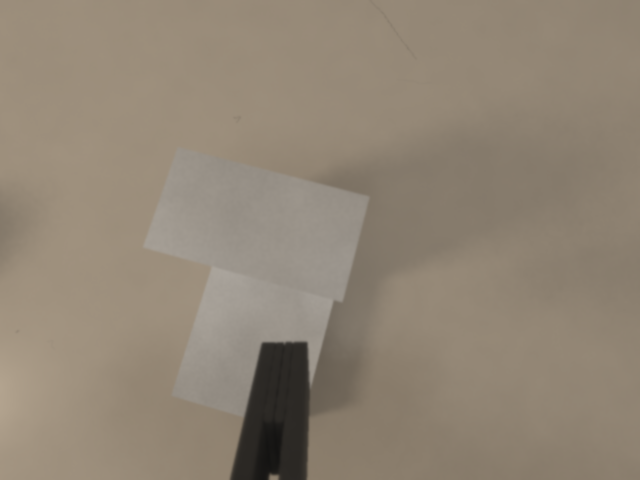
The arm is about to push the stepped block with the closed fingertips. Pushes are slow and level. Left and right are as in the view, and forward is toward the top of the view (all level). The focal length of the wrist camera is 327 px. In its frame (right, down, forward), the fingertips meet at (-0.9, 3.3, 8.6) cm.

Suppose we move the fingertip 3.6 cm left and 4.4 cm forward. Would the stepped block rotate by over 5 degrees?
Yes

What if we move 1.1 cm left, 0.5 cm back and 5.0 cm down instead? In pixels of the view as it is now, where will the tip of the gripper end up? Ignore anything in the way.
(274, 350)

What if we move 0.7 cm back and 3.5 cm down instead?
(296, 363)

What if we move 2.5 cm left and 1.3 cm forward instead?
(193, 314)

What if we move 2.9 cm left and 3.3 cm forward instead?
(185, 241)
